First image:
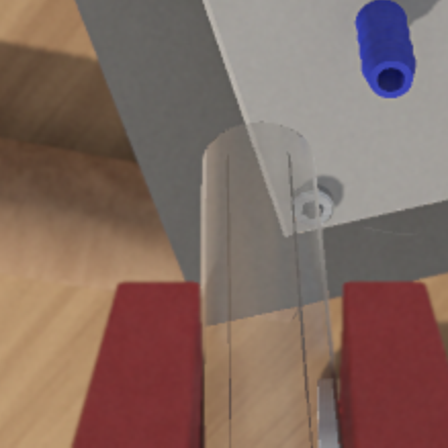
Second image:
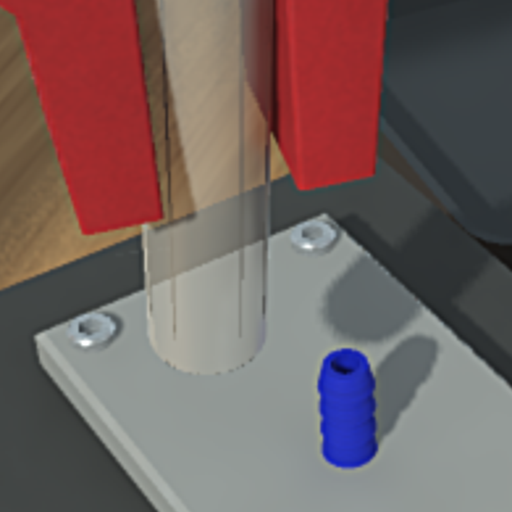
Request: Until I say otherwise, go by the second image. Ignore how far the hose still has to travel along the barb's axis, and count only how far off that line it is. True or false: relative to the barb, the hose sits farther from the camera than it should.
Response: False
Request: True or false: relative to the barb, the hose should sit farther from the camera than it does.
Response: True
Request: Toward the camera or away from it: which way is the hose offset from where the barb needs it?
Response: Toward
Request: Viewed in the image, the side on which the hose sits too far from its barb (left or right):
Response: Left
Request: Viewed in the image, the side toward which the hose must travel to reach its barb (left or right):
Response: Right
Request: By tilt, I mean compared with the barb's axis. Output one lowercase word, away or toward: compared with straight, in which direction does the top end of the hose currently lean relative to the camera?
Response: toward
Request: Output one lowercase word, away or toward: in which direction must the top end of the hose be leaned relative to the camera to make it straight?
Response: away
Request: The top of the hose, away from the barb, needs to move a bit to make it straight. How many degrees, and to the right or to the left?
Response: 4° to the left
